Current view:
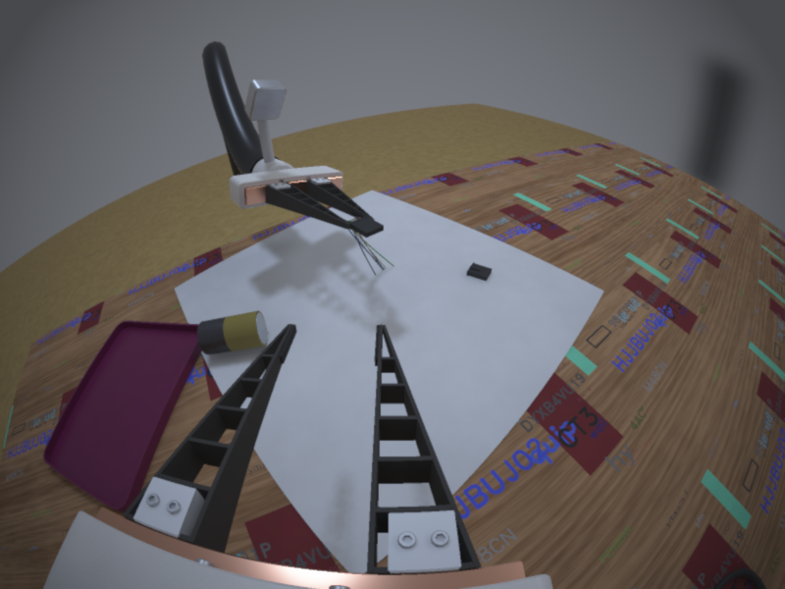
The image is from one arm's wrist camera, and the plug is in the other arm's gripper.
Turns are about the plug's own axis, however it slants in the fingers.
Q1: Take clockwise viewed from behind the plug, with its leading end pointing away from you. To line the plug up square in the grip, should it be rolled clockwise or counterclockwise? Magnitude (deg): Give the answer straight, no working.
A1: Counterclockwise, 11 degrees
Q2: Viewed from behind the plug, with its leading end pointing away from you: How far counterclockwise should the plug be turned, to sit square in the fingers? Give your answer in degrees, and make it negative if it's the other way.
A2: 11
